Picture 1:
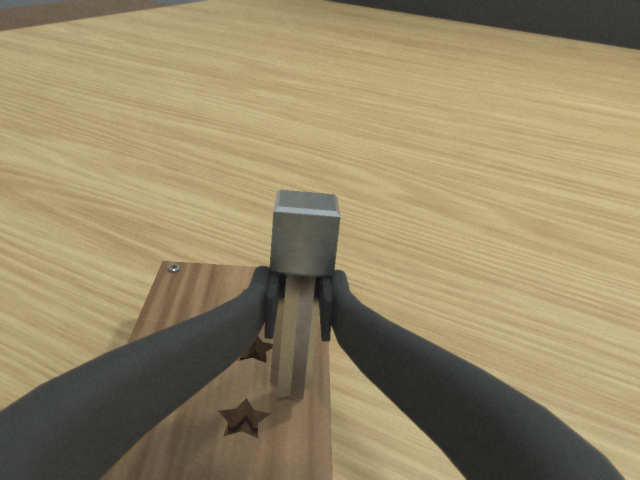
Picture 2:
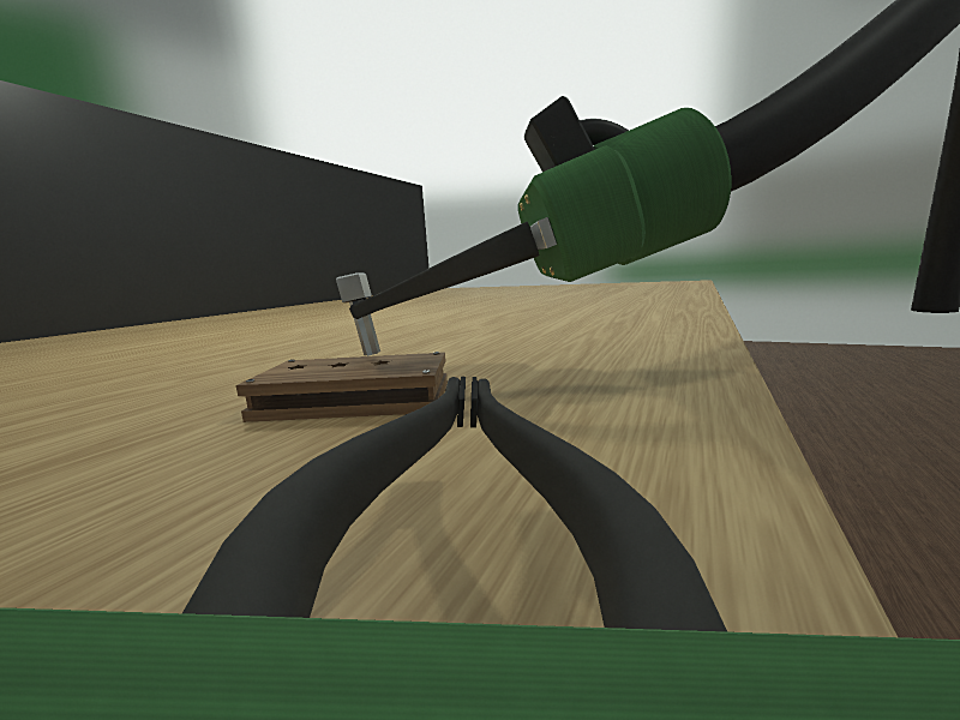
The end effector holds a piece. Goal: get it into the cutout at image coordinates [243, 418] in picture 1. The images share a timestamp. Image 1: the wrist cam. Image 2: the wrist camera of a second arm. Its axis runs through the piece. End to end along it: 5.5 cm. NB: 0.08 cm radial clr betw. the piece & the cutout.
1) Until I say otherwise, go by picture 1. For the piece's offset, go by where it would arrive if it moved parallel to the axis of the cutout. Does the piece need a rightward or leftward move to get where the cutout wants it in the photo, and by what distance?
Leftward, 12 mm

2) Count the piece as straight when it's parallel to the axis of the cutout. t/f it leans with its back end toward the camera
false

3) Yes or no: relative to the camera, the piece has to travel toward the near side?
Yes
